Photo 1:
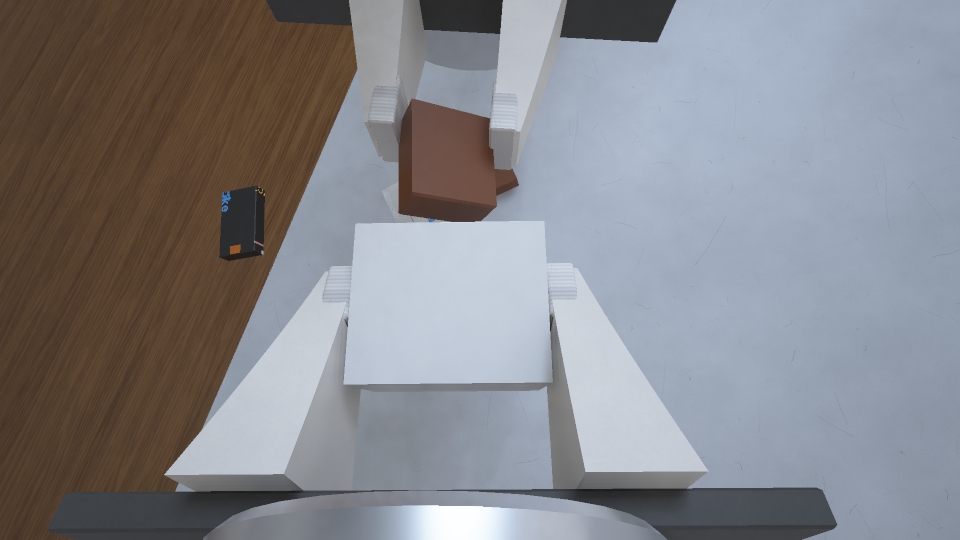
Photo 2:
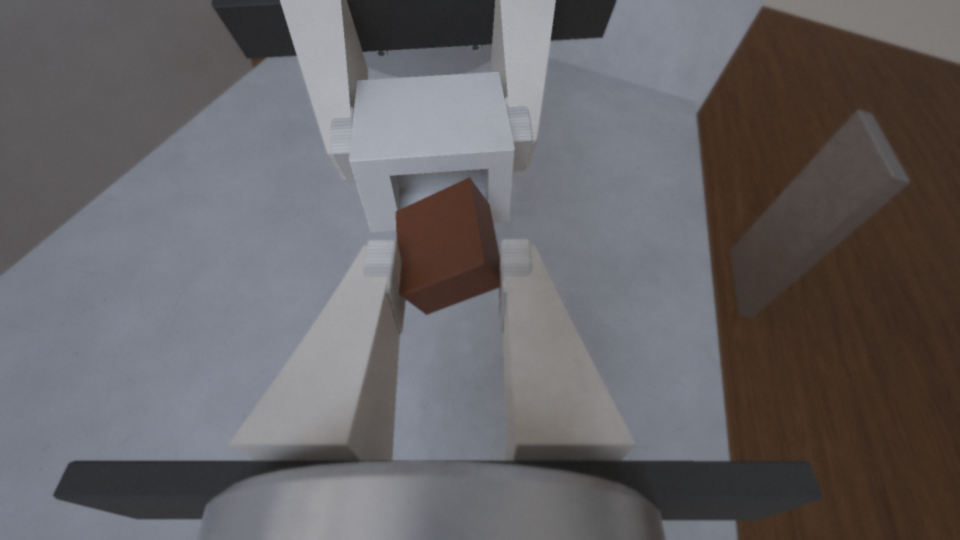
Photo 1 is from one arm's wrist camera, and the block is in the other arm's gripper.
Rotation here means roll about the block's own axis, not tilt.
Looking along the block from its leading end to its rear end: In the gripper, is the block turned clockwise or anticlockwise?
clockwise

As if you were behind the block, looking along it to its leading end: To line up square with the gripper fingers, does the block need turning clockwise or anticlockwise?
clockwise

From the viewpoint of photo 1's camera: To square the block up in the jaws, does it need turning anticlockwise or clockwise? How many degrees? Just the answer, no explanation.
26 degrees anticlockwise

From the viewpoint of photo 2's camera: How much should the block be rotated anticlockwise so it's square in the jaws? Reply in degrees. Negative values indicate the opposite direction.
-26
